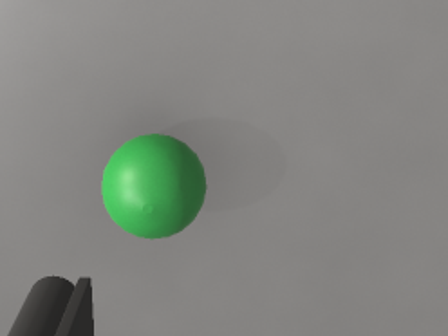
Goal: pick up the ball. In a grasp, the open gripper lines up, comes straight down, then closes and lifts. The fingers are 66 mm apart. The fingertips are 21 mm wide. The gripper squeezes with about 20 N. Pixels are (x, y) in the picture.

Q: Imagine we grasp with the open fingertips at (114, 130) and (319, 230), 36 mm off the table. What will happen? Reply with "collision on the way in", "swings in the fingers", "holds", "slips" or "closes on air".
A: closes on air
